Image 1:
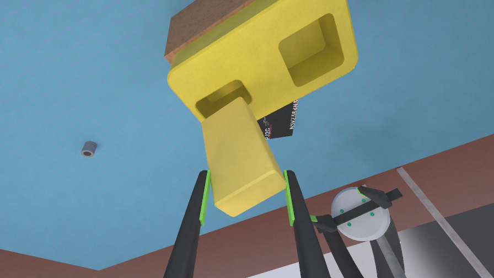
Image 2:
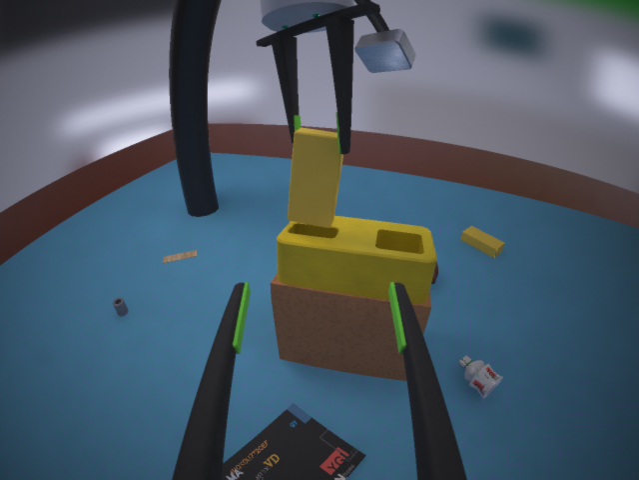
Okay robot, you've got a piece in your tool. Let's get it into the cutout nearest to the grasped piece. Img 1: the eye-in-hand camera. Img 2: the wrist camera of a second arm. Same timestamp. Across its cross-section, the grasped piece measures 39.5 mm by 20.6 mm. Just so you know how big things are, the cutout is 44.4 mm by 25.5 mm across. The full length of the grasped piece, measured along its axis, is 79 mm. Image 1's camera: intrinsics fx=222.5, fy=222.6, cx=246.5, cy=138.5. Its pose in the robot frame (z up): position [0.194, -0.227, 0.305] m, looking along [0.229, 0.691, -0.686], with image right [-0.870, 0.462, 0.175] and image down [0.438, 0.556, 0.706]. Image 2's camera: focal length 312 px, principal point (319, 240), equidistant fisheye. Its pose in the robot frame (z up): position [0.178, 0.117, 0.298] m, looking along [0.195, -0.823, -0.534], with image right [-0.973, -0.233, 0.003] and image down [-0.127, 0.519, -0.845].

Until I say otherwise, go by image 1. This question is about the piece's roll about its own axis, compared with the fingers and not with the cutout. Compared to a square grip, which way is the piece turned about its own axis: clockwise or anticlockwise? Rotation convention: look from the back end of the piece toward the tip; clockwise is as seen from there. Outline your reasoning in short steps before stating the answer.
Across its tip, its midline runs from (208, 129) to (245, 104)
Square in the fingers, that would run from (204, 120) to (248, 113)
So it's rolled about 31° anticlockwise
Final answer: anticlockwise

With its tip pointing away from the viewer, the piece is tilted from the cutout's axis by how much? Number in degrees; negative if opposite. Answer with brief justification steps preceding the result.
If it were straight, the piece would be seen about 34° from end-on
It's seen about 36° from end-on
Its back end leans 36 - 34 = 2° away from the viewer, so its tip points toward the viewer
Final answer: -2

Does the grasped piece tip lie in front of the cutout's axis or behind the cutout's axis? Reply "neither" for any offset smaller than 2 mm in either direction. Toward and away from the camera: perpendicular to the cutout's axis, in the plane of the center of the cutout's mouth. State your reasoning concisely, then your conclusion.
Image 1: tip at (226, 117), cutout at (224, 103)
Image 2: tip at (310, 219), cutout at (313, 229)
Let g be the gap along the axis, d the offset away from image 1's camera, and s the offset to the right in image 1
s ≈ 1.5 mm
In image 1 it looks 11.1 mm out along the axis: 0.5 g + 0.86 d - 0.01 s = 11.1
In image 2 it looks 8.9 mm out along the axis: 0.92 g - 0.29 d - 0.27 s = 8.9
Solving: g = 12.0 mm, d = 6.0 mm
Final answer: behind

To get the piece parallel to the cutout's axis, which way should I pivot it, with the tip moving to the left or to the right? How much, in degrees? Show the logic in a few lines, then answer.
Tip at (226, 117)
50 mm back along its center line: (240, 160)
If it were straight, that would be at (230, 160)
The difference has a component of 10.1 px to the right
At about 1.54 px/mm, that's 10.1 / 1.54 = 6.6 mm
Its back end leans asin(6.6 / 50) = 8° that way, so its tip points to the left
Final answer: 8 degrees right
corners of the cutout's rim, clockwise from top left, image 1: (193, 104), (239, 77), (254, 102), (210, 125)
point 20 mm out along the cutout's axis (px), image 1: (224, 116)
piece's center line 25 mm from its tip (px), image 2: (313, 194)
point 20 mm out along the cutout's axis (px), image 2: (314, 209)
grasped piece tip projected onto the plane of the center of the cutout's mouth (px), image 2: (310, 232)
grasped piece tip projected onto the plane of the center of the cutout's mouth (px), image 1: (226, 109)
